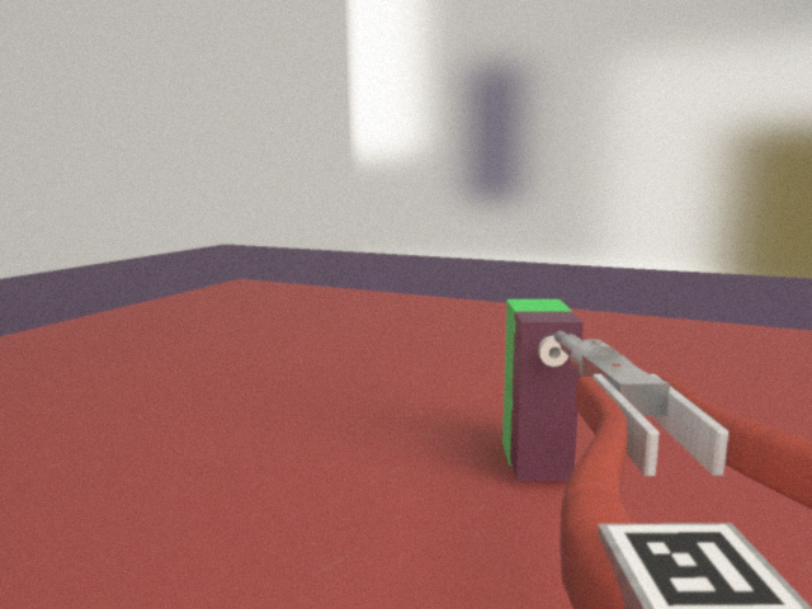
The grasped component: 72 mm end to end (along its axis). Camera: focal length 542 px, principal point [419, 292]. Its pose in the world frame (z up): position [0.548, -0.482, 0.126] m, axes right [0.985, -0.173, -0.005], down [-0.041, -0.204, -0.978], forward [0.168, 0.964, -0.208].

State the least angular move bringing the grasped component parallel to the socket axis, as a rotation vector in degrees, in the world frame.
[5, -1, -2]
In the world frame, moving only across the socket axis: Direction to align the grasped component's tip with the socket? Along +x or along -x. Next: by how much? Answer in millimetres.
+x, 1.3 mm
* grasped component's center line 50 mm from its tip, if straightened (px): [603, 389]
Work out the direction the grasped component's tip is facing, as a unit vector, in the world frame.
[0.16, 0.98, -0.09]
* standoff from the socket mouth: 11.1 mm
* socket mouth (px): [554, 352]
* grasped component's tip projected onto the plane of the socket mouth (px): [552, 328]
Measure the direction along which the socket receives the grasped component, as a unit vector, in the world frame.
[0.18, 0.98, 0.00]
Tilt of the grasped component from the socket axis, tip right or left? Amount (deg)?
left, 1.5°
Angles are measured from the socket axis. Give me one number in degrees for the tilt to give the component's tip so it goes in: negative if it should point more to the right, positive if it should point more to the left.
-1.5°
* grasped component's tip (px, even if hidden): [559, 336]
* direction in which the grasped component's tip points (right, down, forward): [-0.02, -0.12, 0.99]
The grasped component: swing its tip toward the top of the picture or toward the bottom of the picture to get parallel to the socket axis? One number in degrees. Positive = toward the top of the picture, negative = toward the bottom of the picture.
+5.1
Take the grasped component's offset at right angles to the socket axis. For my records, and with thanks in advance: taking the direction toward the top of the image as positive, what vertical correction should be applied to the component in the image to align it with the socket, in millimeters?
-9.8 mm
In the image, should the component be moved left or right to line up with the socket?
Right
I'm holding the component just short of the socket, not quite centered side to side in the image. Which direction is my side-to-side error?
Leftward.
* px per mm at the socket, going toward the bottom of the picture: 2.5
